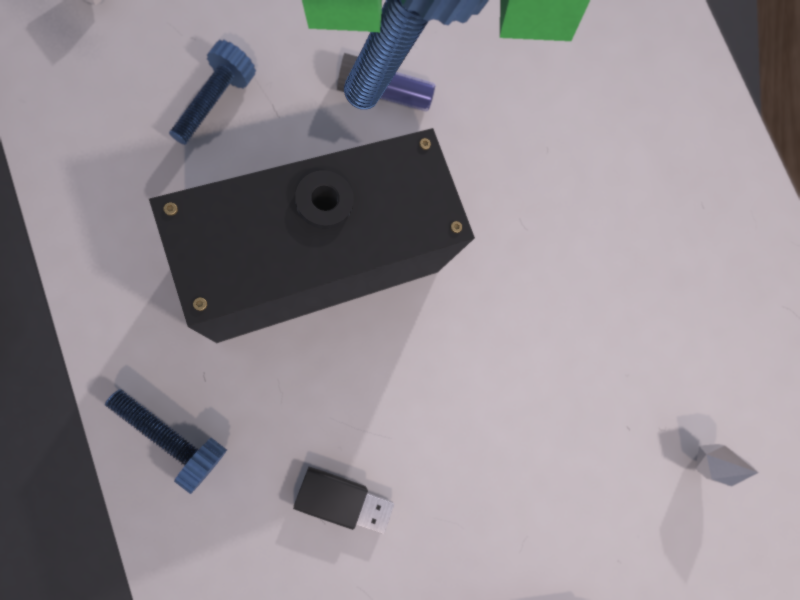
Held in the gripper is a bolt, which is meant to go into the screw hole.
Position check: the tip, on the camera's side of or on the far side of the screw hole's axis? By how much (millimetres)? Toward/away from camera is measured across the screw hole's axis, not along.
far side, 1 mm
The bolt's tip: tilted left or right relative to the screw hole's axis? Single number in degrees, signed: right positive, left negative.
-11
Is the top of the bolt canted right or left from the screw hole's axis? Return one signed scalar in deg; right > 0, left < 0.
11
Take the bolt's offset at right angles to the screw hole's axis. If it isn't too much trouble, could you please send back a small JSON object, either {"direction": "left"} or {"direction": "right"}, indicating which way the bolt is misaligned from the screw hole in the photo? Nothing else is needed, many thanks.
{"direction": "right"}
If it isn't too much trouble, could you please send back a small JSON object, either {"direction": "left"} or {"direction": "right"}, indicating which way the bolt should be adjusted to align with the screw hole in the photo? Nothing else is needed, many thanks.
{"direction": "left"}
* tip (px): [360, 93]
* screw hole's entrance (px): [324, 197]
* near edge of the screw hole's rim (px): [323, 210]
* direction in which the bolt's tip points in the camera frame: [-0.36, 0.14, 0.92]
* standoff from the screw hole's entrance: 60 mm
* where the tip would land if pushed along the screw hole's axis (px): [341, 197]
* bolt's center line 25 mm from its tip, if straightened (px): [376, 8]
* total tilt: 11°
